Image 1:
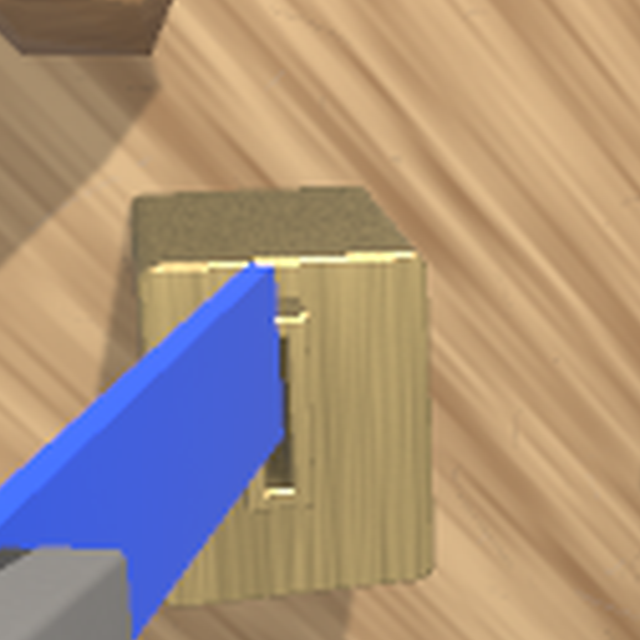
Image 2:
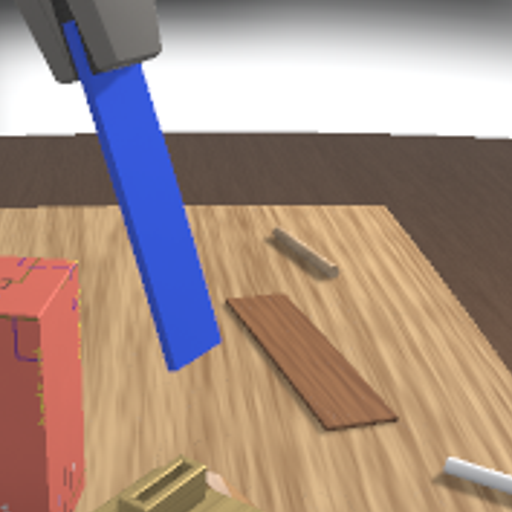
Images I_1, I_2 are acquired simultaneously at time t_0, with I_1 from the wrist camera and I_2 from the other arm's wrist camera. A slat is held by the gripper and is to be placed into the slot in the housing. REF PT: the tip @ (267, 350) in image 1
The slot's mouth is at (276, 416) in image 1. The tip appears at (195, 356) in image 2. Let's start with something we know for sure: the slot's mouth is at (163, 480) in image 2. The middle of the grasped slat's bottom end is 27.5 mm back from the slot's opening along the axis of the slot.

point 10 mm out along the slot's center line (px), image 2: (164, 447)

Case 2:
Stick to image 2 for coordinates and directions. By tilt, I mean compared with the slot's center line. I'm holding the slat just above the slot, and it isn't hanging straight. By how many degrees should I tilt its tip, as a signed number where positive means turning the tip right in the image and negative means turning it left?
-16.3°
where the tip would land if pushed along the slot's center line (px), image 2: (192, 449)
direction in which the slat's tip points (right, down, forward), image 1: [0.01, -0.28, 0.96]
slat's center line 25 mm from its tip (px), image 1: (200, 425)
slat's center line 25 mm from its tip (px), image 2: (169, 262)

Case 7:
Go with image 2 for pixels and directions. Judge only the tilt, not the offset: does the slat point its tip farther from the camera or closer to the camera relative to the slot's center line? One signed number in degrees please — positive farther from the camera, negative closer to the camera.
-10.9

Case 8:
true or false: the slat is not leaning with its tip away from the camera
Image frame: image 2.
true
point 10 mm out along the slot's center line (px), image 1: (284, 440)
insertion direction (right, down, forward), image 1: [-0.32, -0.26, 0.91]
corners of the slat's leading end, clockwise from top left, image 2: (168, 372), (213, 342), (222, 342), (176, 371)

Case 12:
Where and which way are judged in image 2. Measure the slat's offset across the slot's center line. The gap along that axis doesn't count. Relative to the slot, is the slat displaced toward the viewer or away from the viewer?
Away from the viewer

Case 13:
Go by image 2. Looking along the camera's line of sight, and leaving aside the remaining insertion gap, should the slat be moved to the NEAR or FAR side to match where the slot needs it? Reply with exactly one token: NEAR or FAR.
NEAR
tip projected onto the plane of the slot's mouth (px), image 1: (246, 292)
